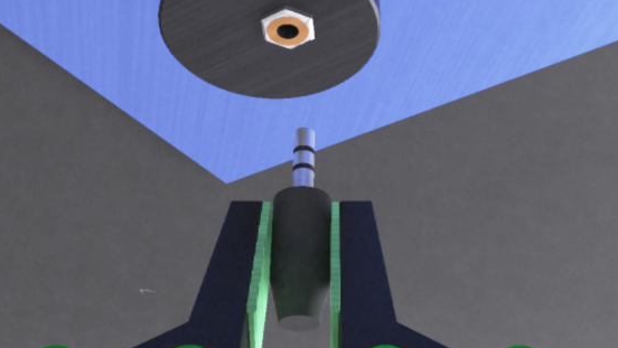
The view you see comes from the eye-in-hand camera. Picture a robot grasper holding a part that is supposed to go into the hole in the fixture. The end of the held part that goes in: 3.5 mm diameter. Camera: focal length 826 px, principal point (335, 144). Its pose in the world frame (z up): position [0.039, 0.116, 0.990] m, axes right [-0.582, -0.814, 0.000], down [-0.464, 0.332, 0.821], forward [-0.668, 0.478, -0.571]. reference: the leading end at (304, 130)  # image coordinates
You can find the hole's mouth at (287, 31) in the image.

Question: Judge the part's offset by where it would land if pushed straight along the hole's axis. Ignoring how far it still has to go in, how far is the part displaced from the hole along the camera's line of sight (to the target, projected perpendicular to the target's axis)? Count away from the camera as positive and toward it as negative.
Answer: +13.2 mm
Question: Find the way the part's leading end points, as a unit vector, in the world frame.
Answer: [0.00, 0.00, -1.00]
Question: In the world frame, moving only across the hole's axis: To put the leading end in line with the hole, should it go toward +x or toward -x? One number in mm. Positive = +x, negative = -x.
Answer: 12.4
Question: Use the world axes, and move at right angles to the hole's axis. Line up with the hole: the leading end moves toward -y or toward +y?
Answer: -y
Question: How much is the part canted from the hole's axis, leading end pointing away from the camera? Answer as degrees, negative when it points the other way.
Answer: 0
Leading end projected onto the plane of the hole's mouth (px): (305, 82)
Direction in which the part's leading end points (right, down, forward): [0.00, -0.82, 0.57]
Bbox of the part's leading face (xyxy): [297, 126, 311, 135]
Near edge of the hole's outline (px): (287, 23)
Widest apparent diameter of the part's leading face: 14 px
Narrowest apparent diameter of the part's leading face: 8 px
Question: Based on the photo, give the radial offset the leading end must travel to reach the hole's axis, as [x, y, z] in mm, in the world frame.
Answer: [12.4, -5.7, 0.0]
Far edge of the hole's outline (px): (287, 38)
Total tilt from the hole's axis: 0°
